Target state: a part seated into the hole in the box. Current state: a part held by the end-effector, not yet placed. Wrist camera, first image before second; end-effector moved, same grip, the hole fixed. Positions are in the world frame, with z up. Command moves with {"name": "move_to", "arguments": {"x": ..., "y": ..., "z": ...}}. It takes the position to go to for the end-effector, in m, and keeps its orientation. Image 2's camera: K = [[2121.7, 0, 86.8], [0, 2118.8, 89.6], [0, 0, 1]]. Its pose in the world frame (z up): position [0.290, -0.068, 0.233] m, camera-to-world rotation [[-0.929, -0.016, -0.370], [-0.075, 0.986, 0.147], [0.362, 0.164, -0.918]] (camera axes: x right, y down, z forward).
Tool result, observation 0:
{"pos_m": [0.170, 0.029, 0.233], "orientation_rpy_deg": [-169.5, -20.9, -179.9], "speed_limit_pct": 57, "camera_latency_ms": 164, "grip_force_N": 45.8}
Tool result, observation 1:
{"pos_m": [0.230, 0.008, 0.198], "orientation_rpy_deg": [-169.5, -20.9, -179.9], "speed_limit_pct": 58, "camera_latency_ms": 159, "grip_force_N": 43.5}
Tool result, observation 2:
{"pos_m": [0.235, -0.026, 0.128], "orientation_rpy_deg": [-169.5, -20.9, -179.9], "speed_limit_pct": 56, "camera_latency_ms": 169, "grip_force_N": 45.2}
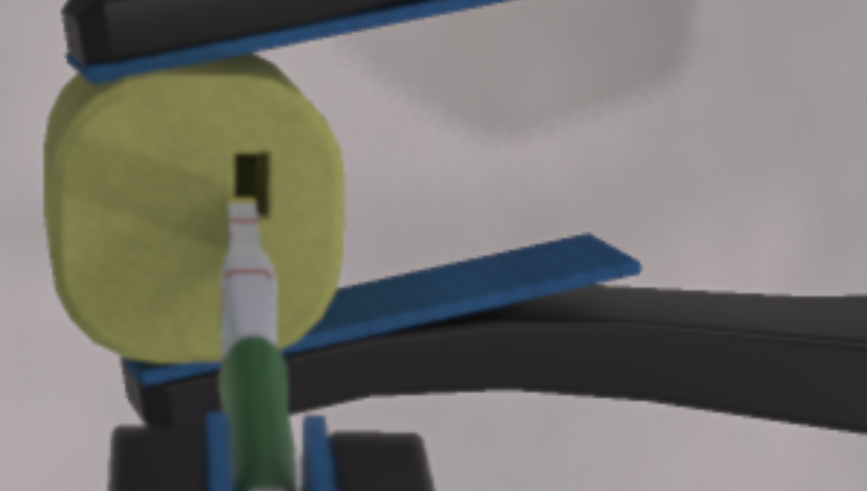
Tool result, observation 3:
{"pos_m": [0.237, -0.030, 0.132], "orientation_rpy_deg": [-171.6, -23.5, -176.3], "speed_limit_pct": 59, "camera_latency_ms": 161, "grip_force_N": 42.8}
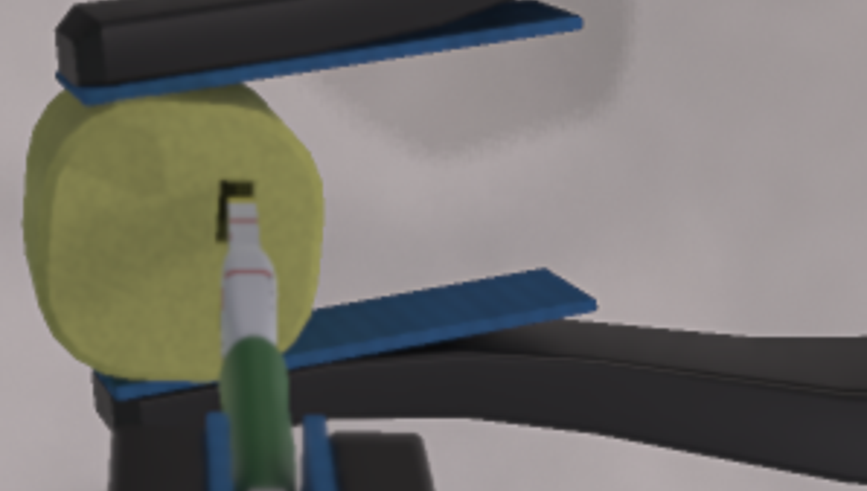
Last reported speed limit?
59%
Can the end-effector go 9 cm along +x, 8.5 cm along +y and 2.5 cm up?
{"name": "move_to", "arguments": {"x": 0.327, "y": 0.055, "z": 0.157}}
